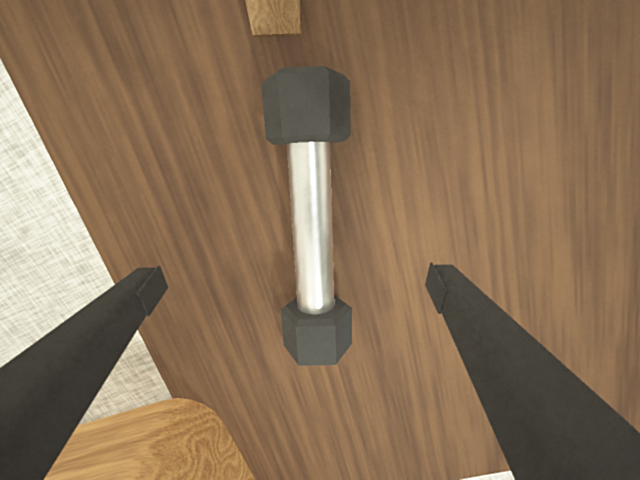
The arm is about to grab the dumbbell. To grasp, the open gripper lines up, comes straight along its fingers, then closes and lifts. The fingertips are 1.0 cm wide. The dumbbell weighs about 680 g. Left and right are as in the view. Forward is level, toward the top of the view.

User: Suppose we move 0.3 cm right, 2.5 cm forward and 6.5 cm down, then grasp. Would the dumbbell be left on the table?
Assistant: Yes.
